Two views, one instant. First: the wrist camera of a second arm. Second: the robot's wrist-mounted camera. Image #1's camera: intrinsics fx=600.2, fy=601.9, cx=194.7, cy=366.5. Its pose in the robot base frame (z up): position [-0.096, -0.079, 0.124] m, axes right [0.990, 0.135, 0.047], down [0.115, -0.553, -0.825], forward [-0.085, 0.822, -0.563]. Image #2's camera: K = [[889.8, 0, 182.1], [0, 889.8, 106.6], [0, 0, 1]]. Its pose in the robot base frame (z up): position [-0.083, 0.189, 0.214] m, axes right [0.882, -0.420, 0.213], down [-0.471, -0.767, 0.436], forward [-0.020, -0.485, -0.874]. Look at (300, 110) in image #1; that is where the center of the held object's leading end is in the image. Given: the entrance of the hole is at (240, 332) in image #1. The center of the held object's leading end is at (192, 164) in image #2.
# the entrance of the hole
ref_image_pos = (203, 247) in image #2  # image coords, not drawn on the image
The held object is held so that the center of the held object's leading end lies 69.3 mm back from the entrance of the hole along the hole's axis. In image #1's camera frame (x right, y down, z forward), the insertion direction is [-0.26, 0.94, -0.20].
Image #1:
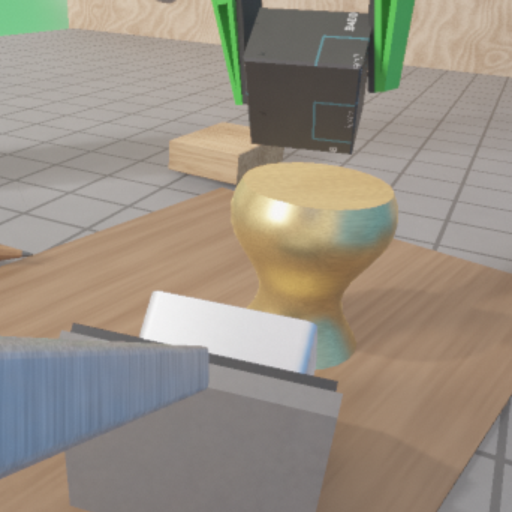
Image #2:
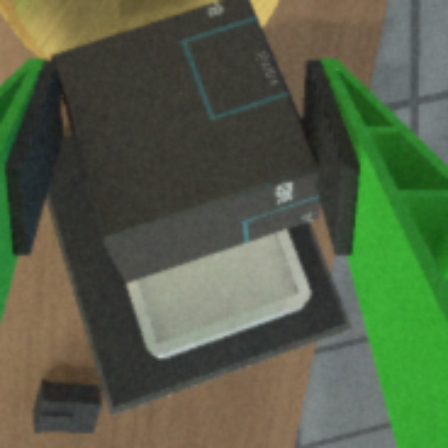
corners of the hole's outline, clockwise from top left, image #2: (112, 203), (247, 156), (299, 293), (157, 343)
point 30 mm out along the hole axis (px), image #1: (267, 229)
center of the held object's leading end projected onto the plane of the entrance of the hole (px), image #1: (240, 334)
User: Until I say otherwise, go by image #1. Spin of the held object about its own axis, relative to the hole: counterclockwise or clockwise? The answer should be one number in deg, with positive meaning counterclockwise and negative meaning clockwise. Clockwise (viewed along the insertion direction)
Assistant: -0.9
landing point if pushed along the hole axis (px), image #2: (200, 238)
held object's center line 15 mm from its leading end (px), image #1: (311, 72)
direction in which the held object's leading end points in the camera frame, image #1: [-0.28, 0.90, -0.35]
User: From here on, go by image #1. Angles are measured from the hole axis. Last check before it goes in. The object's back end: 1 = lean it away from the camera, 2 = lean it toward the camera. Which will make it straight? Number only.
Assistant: 2
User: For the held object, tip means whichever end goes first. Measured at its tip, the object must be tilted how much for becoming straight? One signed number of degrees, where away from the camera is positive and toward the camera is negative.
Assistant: +9.3°
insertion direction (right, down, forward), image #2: [0.04, 0.32, 0.95]
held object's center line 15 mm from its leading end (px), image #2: (183, 125)
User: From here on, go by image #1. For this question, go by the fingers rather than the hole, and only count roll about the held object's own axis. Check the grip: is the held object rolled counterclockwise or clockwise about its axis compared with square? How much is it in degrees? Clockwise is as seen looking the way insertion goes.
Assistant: 17.5° counterclockwise
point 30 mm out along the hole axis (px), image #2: (201, 223)
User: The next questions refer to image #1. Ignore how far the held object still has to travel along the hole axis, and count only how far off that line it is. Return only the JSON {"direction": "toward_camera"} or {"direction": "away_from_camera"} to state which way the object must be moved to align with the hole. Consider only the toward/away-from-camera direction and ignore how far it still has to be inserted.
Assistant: {"direction": "toward_camera"}
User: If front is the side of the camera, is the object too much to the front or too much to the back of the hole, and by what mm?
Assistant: Too much to the back, 2.2 mm.
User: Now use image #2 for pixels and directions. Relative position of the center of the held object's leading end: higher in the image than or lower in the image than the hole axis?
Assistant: higher
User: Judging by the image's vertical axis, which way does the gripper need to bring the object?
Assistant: Down
